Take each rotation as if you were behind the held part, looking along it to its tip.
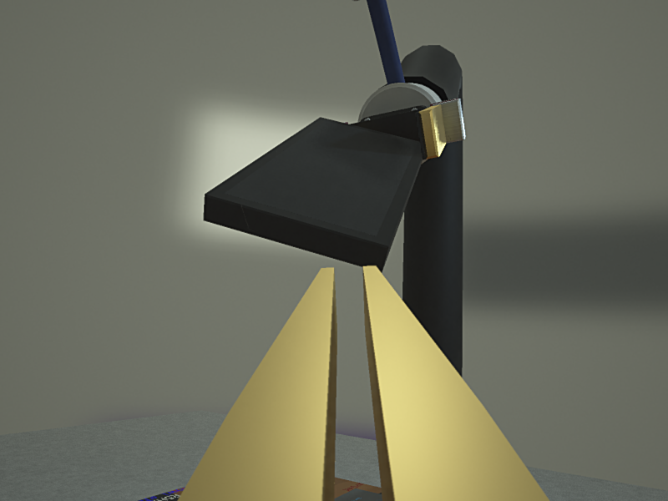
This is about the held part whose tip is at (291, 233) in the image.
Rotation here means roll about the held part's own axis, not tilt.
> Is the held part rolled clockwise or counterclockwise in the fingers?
counterclockwise

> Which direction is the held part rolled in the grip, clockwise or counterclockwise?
counterclockwise
